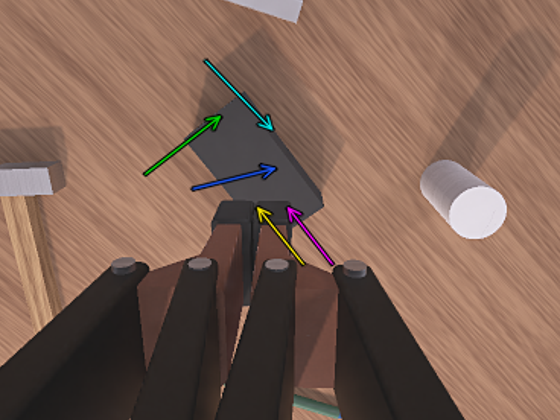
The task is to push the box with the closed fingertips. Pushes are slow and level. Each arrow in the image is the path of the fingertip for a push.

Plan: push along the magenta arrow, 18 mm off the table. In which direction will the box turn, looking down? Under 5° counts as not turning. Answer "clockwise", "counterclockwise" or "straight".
straight
